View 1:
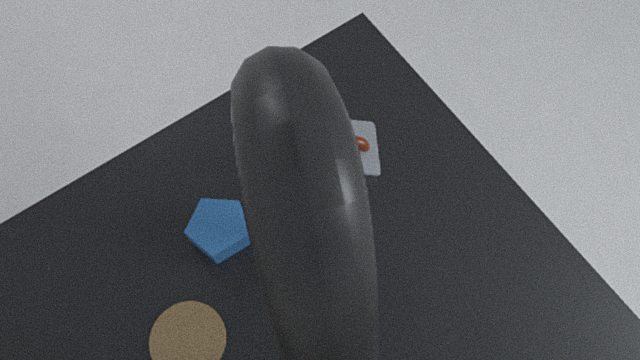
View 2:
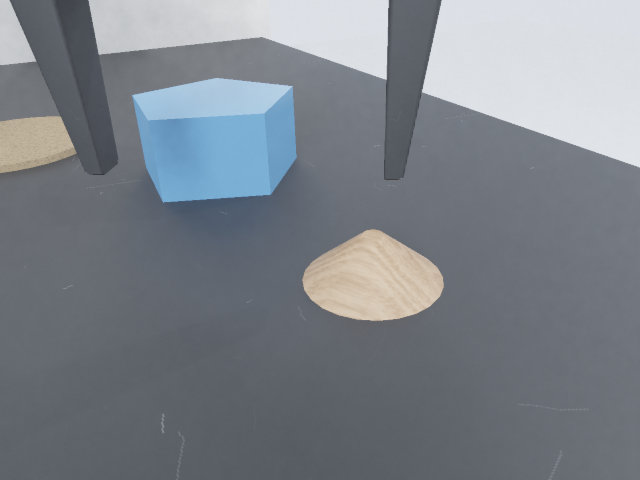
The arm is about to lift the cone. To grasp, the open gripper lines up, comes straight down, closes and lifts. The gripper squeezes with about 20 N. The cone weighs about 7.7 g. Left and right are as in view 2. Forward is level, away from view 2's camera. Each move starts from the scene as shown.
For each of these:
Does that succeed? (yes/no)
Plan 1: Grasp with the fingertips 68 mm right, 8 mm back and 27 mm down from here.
no
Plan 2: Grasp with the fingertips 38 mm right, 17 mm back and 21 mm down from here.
no
